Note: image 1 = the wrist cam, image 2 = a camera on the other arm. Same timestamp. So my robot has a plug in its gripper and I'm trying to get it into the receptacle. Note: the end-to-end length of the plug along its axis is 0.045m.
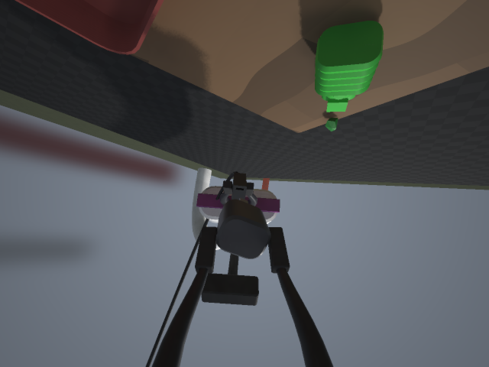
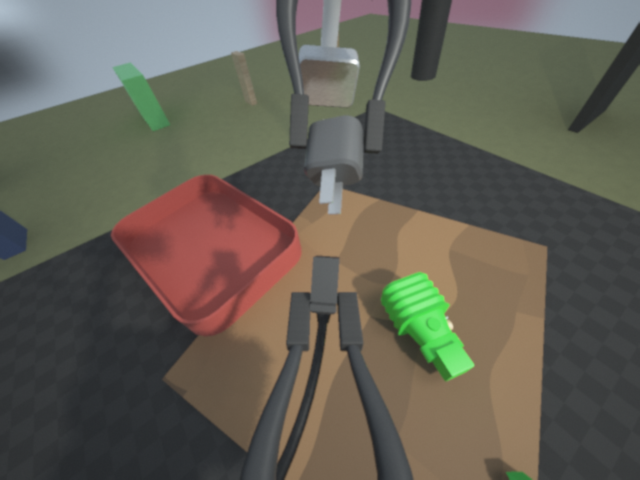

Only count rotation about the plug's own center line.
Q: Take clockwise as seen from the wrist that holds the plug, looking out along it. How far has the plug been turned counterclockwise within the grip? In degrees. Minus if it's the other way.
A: -23
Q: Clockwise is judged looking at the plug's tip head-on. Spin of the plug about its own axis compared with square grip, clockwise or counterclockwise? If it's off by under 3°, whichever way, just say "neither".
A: counterclockwise
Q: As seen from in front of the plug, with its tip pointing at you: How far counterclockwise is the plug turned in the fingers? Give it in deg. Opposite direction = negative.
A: 23
